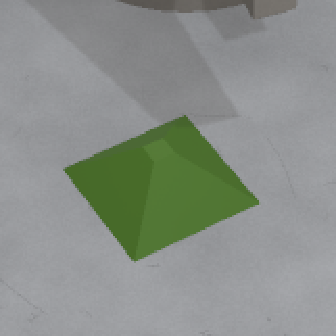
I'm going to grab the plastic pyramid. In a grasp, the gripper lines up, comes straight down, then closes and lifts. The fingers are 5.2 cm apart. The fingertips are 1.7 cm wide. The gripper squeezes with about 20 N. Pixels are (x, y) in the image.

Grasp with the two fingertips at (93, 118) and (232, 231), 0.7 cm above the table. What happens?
It slips out of the fingers as they lift.
